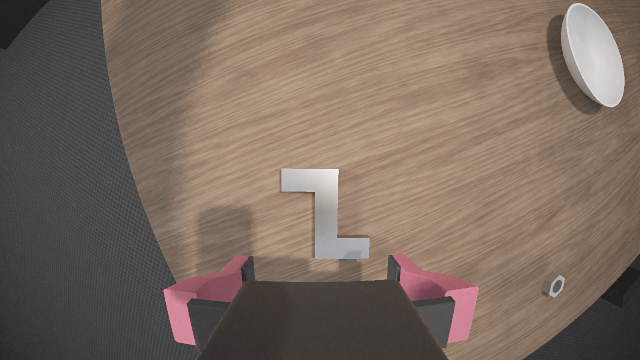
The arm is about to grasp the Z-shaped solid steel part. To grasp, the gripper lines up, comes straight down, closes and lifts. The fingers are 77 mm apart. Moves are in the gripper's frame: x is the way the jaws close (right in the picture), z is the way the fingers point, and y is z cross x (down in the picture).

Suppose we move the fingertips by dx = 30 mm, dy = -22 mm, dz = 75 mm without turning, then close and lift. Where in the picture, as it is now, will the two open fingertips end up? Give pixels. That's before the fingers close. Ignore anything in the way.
(309, 212) and (402, 210)

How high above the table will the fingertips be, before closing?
6 mm

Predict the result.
It's held firmly, and lifts cleanly.
